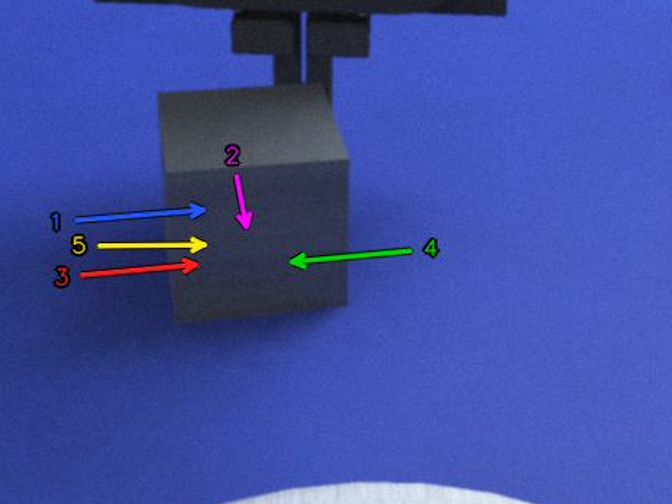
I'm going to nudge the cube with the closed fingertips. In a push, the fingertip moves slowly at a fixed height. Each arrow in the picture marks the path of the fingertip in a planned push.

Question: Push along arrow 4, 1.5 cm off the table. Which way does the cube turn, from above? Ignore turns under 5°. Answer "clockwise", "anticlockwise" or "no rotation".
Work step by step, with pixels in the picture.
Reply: The push goes from (410, 250) to (292, 261).
In the picture, it goes mostly left.
The center of mass is at (251, 198). Projected to the push's height, it's at (251, 221).
The push's line passes below the center of mass.
Pushing left, below the center of mass, turns it clockwise.
Answer: clockwise
